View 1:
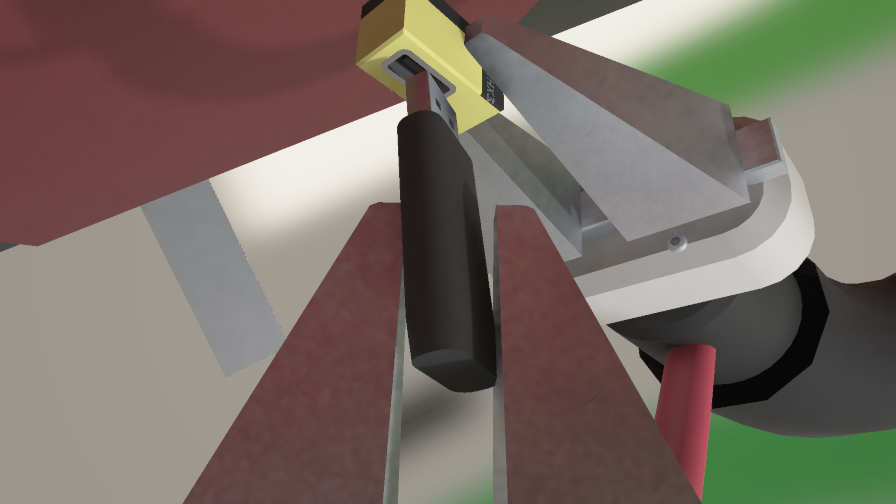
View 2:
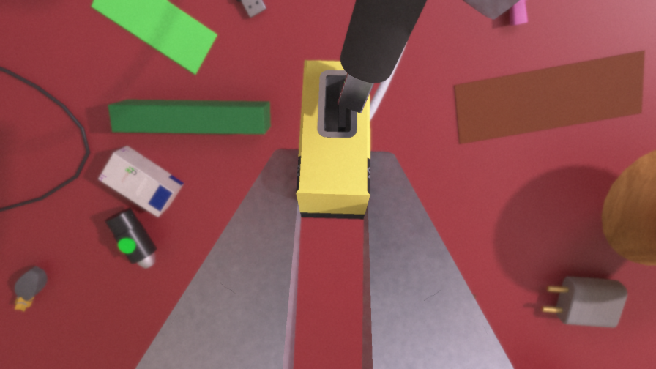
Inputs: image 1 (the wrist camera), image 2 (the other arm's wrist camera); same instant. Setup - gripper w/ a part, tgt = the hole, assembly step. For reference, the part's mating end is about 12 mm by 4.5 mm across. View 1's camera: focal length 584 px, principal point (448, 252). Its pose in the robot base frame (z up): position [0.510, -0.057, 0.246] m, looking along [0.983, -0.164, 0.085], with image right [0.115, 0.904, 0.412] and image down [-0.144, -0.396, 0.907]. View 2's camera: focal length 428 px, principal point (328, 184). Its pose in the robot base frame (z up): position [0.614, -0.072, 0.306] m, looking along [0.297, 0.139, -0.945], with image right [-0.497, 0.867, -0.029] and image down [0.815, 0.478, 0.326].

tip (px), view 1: (431, 96)
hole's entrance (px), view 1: (419, 78)
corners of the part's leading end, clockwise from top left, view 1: (404, 78), (427, 68), (456, 113), (435, 122)
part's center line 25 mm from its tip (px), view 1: (441, 204)
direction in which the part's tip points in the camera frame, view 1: [-0.08, -0.83, 0.55]
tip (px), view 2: (358, 83)
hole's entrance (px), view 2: (337, 102)
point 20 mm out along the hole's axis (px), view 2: (340, 31)
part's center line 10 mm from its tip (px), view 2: (372, 46)
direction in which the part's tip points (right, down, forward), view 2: [-0.15, 0.36, 0.92]
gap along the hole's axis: 6.7 mm
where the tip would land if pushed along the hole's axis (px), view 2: (356, 103)
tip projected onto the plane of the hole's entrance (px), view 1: (432, 69)
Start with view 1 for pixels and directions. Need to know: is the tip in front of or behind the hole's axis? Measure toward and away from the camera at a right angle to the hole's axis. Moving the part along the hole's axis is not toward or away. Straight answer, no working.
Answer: in front
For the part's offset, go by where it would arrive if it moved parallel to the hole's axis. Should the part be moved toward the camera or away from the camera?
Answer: away from the camera
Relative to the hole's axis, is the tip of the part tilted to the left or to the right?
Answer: left
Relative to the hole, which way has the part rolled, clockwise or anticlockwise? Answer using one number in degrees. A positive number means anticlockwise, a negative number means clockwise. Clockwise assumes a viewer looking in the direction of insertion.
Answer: -17
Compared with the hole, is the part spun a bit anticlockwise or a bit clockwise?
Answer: clockwise
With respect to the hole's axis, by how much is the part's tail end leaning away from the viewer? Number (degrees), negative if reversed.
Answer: -7
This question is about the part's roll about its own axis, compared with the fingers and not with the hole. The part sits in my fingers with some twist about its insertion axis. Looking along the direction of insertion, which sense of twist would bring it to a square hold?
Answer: Clockwise
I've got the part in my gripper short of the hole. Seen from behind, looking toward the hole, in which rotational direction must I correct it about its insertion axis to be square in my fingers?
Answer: Clockwise
